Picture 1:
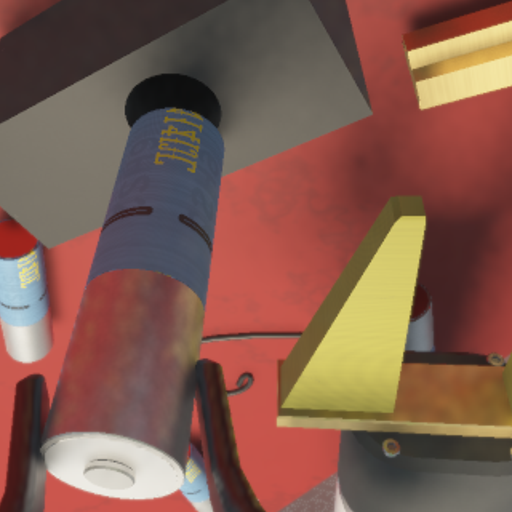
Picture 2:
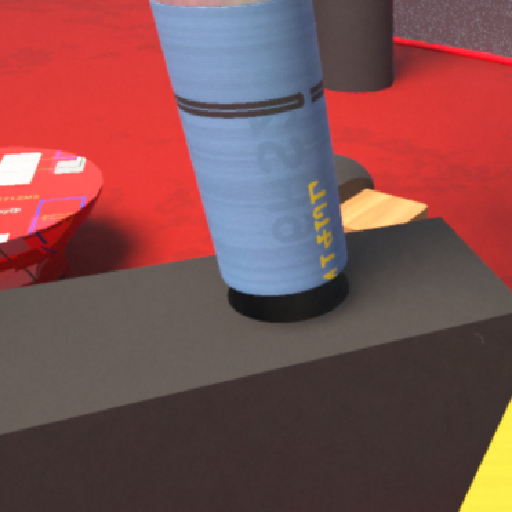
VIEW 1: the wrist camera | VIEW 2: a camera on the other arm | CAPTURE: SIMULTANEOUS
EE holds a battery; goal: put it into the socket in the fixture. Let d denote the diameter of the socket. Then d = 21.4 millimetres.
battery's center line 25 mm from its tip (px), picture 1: (158, 231)
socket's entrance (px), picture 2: (289, 289)
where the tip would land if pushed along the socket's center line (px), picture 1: (178, 125)
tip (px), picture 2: (285, 264)
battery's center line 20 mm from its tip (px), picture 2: (263, 151)
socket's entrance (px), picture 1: (172, 113)
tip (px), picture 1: (176, 145)
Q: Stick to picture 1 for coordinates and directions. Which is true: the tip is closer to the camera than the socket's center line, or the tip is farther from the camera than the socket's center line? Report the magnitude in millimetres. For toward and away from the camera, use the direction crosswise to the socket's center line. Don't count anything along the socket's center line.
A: 3.1 mm farther
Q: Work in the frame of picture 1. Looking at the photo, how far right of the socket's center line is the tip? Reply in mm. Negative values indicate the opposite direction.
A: 1.5
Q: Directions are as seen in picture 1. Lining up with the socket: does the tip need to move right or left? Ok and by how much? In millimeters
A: 1.5 mm left
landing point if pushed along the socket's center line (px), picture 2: (290, 299)
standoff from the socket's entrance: 7.1 mm
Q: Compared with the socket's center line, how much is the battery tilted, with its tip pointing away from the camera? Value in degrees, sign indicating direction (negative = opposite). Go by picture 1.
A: 0
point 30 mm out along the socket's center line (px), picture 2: (268, 125)
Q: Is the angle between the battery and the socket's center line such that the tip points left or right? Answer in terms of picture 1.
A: right
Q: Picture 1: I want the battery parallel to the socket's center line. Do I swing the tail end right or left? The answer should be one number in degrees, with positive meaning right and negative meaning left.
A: 4
